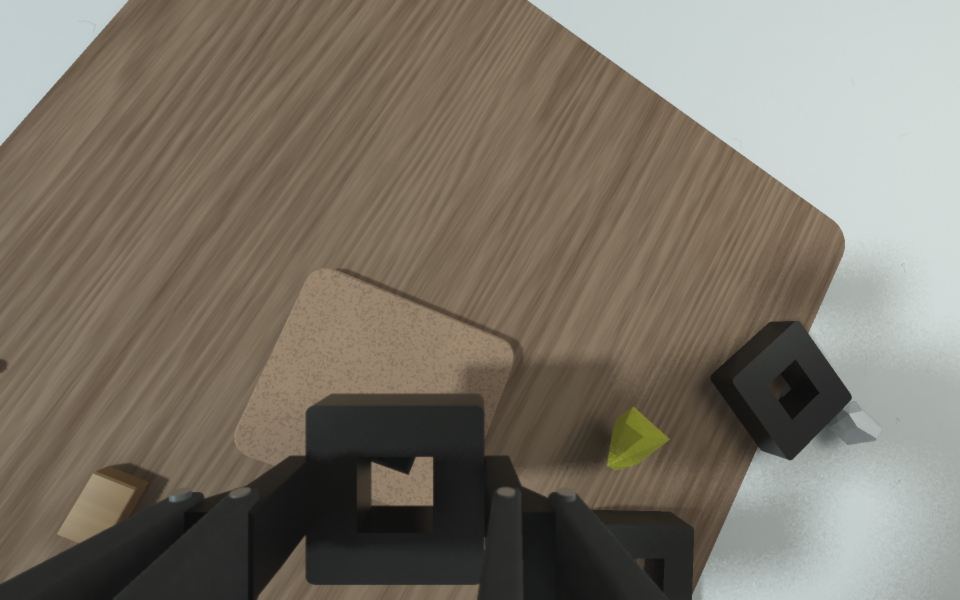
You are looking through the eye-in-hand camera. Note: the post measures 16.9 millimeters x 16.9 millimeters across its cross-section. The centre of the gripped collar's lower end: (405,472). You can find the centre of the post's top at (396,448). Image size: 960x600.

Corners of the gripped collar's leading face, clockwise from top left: (326,393), (483,393), (483,550), (326,550)
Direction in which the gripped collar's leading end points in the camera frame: [0.00, 0.00, 1.00]
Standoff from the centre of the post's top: 10.1 mm
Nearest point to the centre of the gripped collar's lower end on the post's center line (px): (395,456)
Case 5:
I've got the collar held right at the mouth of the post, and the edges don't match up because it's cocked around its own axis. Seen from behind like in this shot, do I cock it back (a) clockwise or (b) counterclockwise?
a
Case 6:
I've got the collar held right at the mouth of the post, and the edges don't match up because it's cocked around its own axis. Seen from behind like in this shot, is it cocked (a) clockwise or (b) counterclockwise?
b
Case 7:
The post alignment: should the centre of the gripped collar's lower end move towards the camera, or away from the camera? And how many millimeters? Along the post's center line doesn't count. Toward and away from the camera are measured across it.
Towards, 5.4 mm
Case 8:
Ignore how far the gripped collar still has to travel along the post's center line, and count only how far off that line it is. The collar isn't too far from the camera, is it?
Yes, it is.
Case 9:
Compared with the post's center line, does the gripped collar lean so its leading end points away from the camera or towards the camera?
Towards
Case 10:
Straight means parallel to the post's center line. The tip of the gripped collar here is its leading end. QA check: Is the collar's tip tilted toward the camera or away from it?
The tip is tilted 5° toward the camera.
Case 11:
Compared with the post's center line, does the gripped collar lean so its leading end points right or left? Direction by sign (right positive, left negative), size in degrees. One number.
9
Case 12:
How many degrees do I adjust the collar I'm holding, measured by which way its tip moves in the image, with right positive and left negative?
-9°
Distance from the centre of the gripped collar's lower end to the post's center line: 6.6 mm
